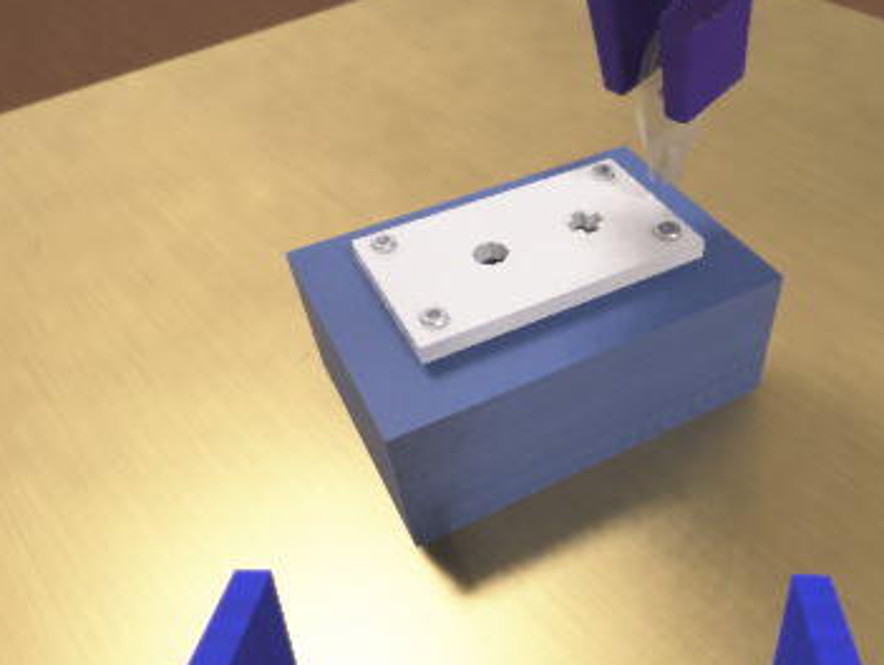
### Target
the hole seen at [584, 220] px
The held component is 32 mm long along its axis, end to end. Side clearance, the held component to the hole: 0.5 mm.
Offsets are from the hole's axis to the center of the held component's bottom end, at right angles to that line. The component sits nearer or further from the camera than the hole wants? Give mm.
Further, 6.7 mm.

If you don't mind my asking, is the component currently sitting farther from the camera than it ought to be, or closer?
farther

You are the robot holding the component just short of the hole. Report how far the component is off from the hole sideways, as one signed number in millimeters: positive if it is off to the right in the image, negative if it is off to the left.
+17.3 mm

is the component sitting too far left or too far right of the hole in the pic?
too far right

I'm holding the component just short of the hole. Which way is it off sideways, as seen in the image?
Right.

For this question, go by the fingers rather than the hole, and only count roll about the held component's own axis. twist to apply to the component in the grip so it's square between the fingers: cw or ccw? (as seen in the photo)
ccw
